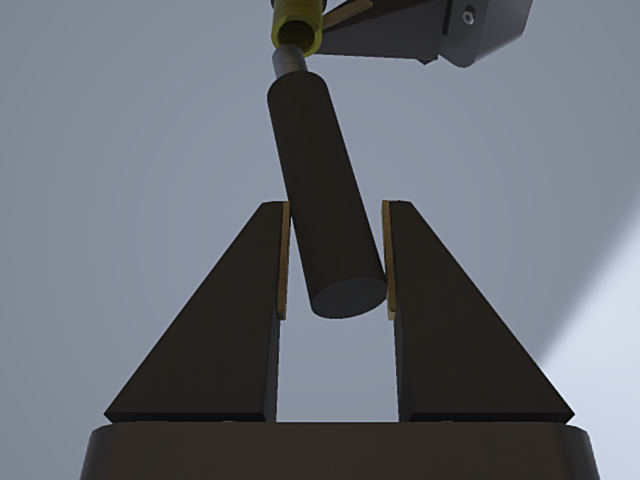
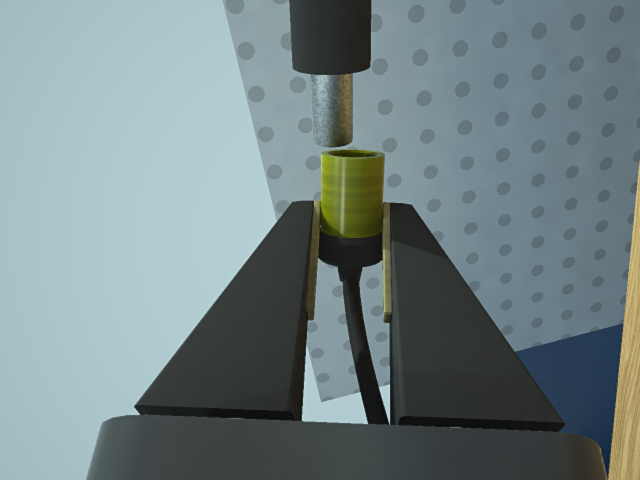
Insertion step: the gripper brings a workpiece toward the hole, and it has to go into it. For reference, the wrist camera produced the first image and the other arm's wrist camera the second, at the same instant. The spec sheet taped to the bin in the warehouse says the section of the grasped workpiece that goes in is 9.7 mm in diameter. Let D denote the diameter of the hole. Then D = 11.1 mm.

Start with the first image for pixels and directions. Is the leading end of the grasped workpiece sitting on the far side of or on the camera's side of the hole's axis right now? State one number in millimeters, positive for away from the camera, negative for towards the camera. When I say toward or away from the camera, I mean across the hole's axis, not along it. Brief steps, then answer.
The first image: tip at [287, 56], hole at [296, 37]
The second image: tip at [332, 140], hole at [353, 153]
Let g be the gap along the axis, d the offset away from the first image's camera, and s the offset to the right in the first image
s ≈ -2.3 mm
In the first image it looks 5.7 mm out along the axis: 0.57 g + 0.82 d + 0.01 s = 5.7
In the second image it looks 2.9 mm out along the axis: 0.99 g + 0.02 d - 0.14 s = 2.9
Solving: g = 2.5 mm, d = 5.2 mm
Answer: 5.2
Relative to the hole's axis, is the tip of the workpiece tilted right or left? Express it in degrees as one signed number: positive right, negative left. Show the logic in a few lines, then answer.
Tip at [287, 56]
50 mm back along its center line: [319, 180]
If it were straight, that would be at [278, 180]
The difference has a component of 41.1 px right
At about 3.96 px/mm, that's 41.1 / 3.96 = 10.4 mm
Its back end leans asin(10.4 / 50) = 12° that way, so its tip points left
Answer: -12
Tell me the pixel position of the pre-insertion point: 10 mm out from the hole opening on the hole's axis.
[295, 58]
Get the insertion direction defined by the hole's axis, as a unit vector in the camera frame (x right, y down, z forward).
[0.01, -0.80, 0.59]
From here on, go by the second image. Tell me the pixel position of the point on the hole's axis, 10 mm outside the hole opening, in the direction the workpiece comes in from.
[354, 110]
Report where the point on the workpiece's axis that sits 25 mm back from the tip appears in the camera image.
[330, 32]
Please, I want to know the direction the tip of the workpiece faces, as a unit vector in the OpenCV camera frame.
[0.03, 0.88, 0.47]
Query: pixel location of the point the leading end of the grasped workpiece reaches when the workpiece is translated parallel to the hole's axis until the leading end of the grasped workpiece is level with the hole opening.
[332, 151]
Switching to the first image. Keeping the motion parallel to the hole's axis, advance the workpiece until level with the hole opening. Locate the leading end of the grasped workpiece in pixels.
[287, 51]
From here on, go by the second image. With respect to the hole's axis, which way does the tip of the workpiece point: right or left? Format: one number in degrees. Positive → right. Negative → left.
2
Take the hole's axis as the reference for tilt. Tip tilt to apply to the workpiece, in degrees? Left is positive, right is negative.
+2°
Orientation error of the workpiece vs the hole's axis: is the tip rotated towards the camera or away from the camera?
away
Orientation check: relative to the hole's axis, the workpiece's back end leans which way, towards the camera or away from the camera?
towards
